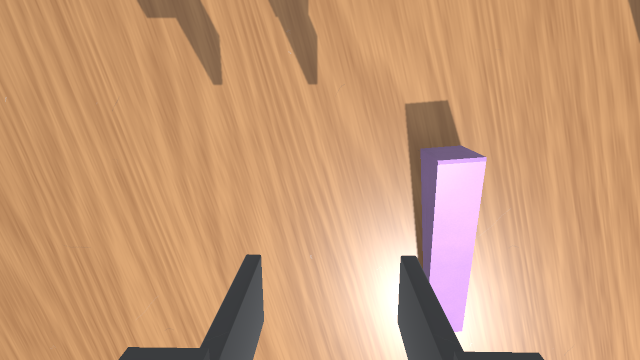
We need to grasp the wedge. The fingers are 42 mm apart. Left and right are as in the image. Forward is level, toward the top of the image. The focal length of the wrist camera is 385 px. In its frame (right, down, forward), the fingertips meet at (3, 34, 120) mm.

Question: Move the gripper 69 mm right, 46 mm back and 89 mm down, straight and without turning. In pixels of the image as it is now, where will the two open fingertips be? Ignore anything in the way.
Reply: (416, 282) and (491, 283)

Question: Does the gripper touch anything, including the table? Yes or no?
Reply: No

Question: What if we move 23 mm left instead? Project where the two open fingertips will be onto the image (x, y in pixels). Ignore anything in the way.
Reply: (189, 286) and (323, 287)

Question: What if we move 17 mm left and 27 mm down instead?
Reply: (231, 250) and (341, 251)

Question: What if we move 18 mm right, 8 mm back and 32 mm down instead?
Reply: (323, 265) and (430, 266)

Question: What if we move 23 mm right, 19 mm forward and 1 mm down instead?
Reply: (337, 228) and (477, 228)

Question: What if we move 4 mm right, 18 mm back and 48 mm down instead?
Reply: (292, 268) and (387, 269)

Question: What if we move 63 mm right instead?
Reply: (466, 290) and (606, 291)

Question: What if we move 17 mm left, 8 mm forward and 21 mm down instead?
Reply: (226, 237) and (343, 238)
